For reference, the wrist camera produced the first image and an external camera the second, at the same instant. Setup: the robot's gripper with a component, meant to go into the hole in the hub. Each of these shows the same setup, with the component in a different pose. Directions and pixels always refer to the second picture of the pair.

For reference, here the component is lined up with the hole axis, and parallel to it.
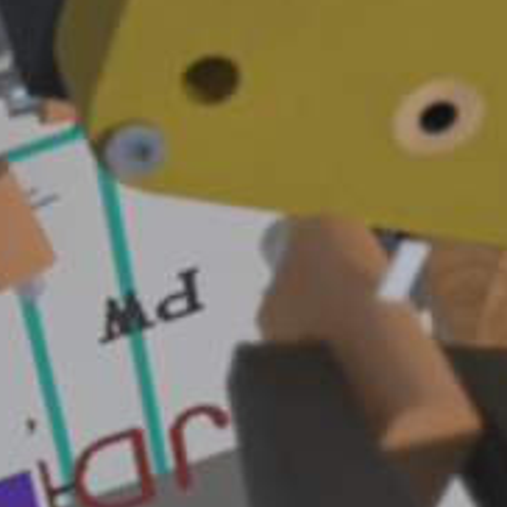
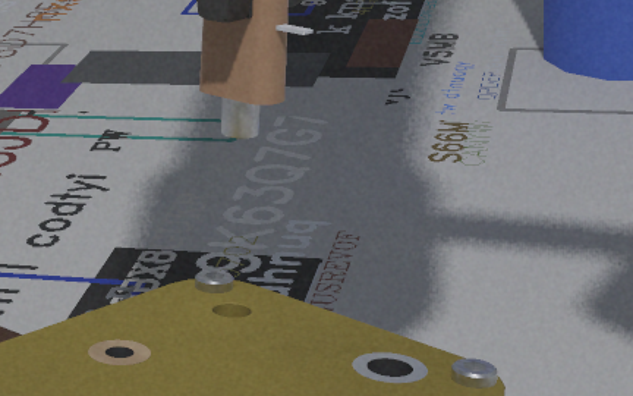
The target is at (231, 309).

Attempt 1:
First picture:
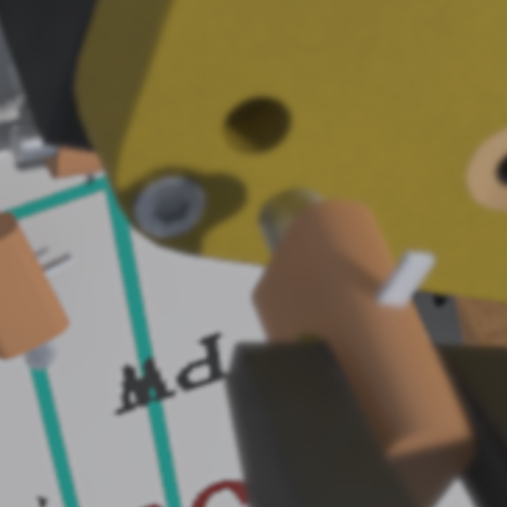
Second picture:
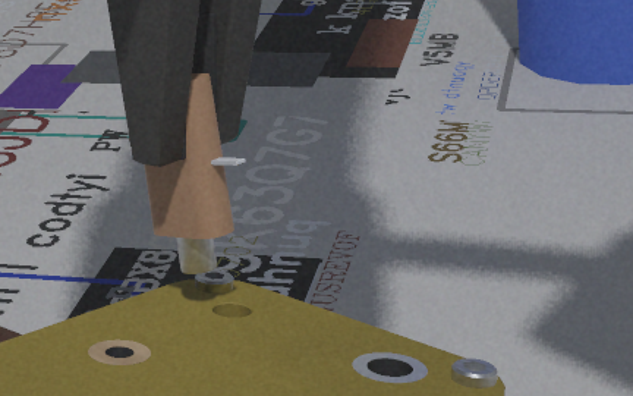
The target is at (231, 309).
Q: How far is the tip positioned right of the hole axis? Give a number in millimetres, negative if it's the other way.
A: -5.0
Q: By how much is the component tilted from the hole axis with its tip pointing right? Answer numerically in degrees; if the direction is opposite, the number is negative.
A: 10
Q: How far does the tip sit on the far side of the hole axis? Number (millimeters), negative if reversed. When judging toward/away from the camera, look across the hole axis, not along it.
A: 0.7
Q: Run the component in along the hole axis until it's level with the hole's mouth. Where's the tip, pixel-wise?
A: (197, 306)

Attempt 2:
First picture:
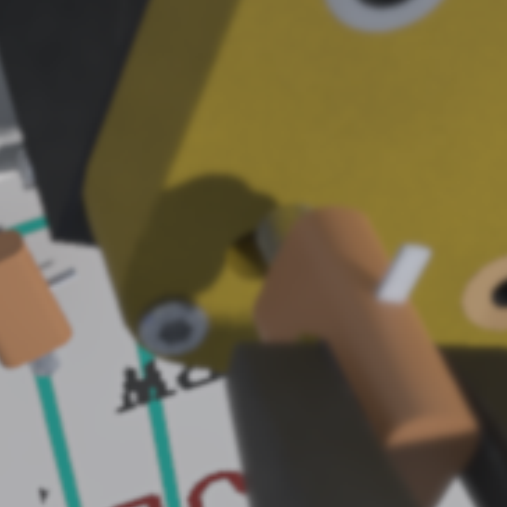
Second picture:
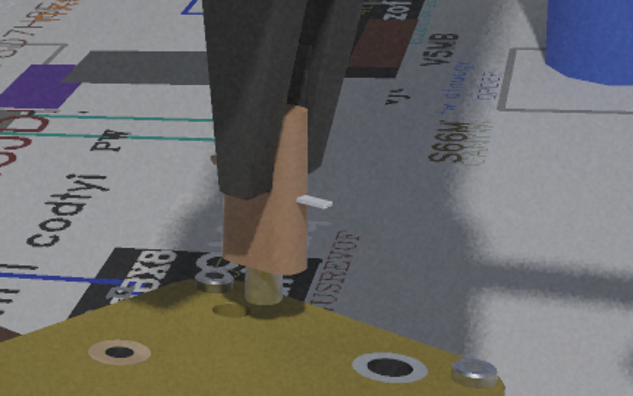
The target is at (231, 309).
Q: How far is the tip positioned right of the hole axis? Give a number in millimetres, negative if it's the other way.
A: 4.4
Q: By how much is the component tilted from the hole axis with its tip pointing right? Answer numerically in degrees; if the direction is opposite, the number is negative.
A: 2
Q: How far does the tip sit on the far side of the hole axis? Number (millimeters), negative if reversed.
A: -3.1
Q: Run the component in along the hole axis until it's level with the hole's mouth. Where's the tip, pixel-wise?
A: (262, 319)

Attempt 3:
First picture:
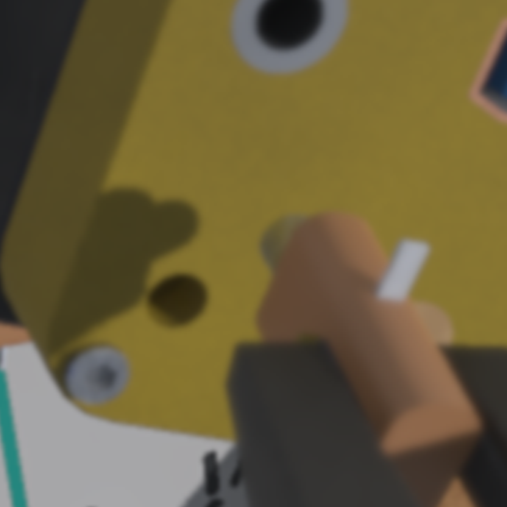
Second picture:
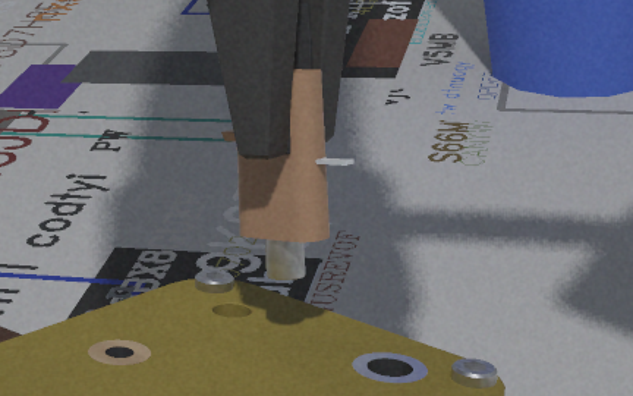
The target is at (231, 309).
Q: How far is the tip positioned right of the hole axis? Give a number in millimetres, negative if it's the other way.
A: 7.3
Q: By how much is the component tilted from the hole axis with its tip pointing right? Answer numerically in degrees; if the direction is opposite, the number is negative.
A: 5
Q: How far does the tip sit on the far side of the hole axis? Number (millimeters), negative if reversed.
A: -9.2
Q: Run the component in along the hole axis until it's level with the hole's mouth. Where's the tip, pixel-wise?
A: (282, 337)

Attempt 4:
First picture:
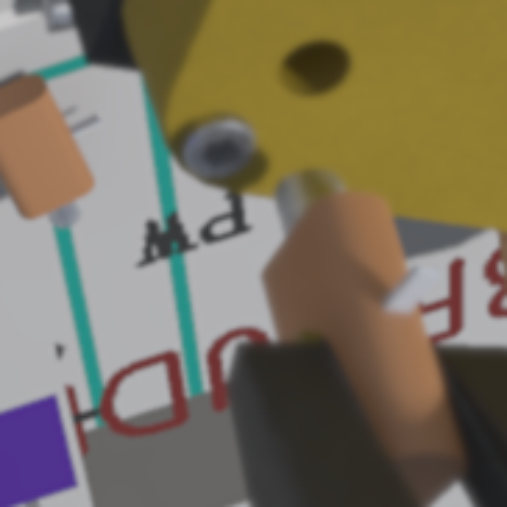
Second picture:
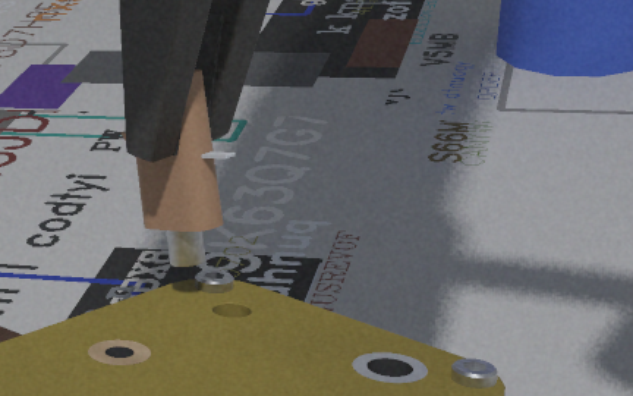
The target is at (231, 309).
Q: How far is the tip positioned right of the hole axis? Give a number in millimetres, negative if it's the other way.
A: -6.6
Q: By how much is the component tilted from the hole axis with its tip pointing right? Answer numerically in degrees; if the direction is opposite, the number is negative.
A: 9
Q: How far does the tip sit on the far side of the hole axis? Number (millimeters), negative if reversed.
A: 4.2
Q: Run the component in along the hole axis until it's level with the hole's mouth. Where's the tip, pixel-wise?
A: (187, 297)

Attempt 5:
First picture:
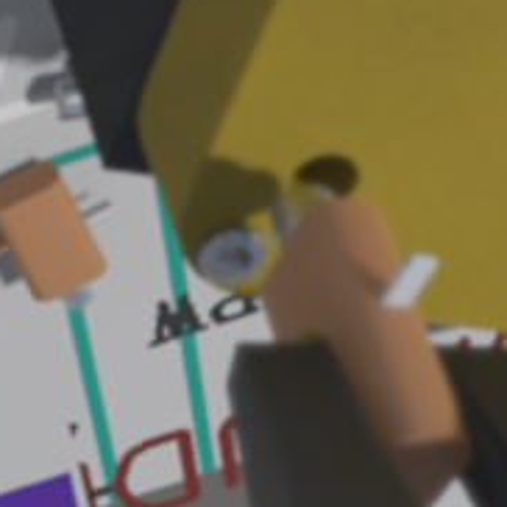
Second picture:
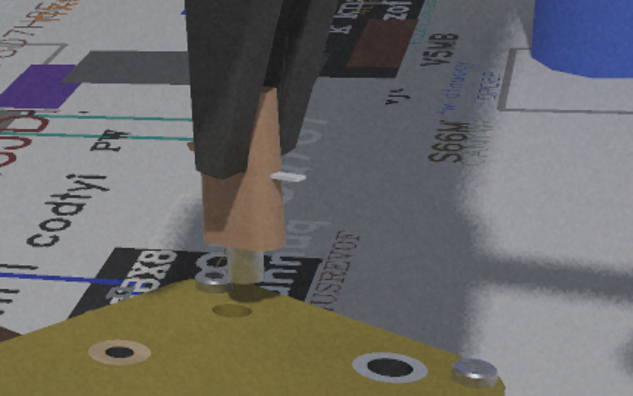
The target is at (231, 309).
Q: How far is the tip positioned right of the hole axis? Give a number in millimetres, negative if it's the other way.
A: 1.9
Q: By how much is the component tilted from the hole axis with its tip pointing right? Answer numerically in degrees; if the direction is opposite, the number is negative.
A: 5
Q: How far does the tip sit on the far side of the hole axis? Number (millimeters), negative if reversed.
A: 2.4
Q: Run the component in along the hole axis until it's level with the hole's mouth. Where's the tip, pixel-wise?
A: (245, 304)
